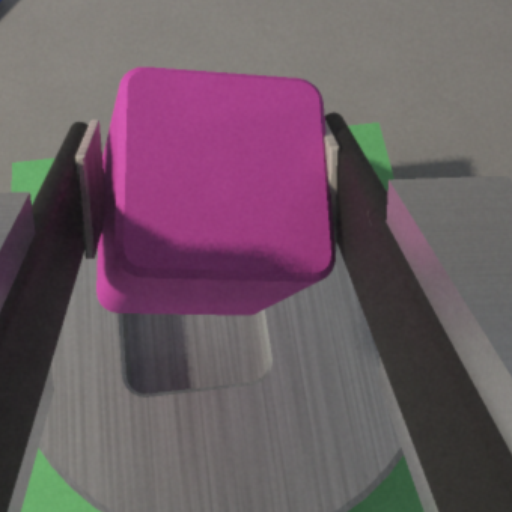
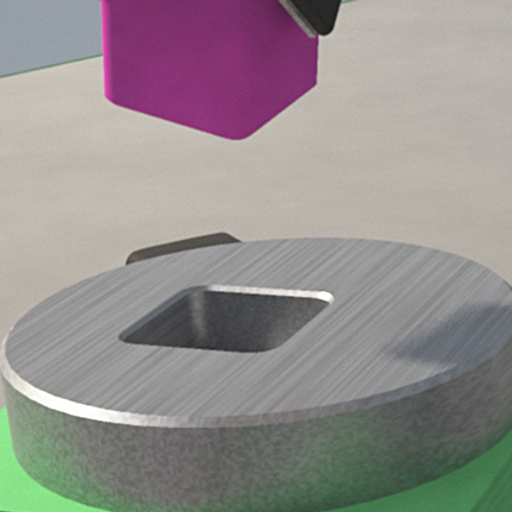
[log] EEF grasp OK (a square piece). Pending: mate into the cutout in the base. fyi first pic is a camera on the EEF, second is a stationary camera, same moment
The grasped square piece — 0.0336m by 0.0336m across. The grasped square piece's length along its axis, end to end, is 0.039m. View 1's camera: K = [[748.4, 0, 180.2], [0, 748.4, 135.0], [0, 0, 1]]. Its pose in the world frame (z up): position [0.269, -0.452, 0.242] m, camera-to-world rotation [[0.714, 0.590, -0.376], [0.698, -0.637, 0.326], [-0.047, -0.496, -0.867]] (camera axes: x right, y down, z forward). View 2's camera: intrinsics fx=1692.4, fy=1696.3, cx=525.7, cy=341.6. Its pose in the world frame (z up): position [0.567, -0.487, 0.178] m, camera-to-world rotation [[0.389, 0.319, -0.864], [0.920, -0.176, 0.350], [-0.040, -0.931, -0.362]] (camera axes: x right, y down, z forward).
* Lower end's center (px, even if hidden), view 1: (182, 230)
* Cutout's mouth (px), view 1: (191, 315)
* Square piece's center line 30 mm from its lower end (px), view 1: (214, 186)
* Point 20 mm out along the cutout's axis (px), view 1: (188, 291)
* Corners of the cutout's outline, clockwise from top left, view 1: (118, 258), (250, 243), (271, 379), (126, 395)
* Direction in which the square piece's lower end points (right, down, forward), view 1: [-0.17, 0.35, 0.92]
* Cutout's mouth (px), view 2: (228, 317)
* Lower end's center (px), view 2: (213, 93)
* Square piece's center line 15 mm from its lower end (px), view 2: (213, 25)
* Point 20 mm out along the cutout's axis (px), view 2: (218, 227)
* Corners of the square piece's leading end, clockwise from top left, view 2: (104, 102), (187, 47), (316, 84), (240, 143)
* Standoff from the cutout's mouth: 48 mm
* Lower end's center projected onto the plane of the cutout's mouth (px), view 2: (236, 311)
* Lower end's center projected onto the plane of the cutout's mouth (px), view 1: (190, 301)
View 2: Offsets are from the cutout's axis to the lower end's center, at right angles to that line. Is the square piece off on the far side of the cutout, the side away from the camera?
Yes
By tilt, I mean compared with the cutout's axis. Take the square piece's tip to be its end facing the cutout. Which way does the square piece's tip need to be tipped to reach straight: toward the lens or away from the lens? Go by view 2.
Toward the lens, by 14°.
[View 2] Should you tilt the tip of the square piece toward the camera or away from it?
toward
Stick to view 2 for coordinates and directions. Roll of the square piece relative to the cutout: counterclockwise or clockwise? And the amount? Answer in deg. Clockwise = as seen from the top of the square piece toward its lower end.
Clockwise, 5°
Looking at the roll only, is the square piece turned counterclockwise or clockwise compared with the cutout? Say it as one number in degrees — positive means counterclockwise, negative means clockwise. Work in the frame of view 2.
-5
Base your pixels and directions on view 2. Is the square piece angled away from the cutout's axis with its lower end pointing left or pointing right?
Left
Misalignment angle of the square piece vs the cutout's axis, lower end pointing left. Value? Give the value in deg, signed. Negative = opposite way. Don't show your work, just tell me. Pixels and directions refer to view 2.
+6
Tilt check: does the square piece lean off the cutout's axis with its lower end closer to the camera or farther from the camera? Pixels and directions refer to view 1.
Farther
